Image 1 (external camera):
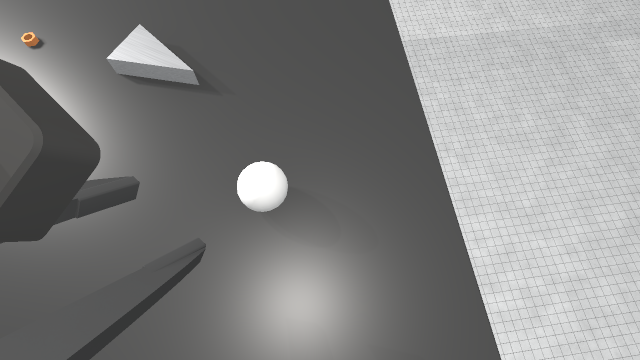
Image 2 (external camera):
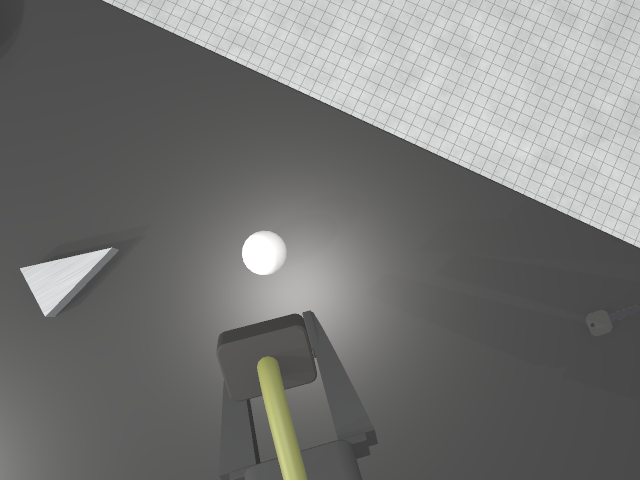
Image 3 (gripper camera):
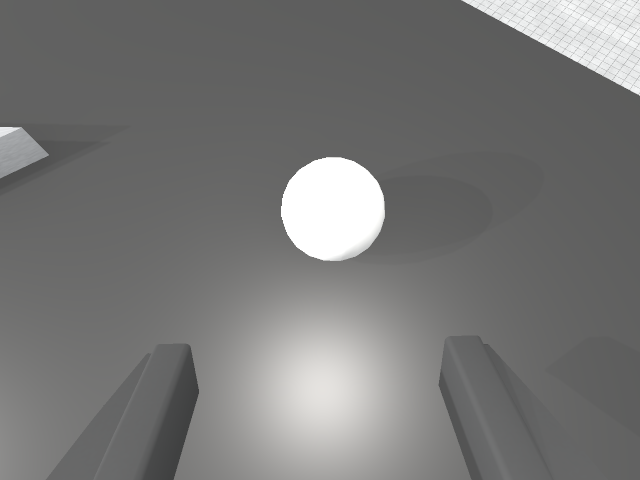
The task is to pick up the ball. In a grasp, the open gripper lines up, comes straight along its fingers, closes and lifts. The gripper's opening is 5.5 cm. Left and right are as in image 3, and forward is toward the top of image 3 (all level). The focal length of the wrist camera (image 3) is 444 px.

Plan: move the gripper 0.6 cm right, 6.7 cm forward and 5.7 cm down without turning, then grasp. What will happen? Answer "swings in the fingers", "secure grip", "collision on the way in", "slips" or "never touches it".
secure grip

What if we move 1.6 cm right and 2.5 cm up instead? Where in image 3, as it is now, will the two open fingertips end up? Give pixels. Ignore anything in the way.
(251, 350) and (572, 341)

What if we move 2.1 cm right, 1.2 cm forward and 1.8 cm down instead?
(296, 331) and (498, 325)

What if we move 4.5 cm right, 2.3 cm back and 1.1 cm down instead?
(395, 478) and (637, 470)

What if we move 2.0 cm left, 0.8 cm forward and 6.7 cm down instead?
(190, 368) and (339, 363)

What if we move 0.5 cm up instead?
(189, 365) and (446, 358)
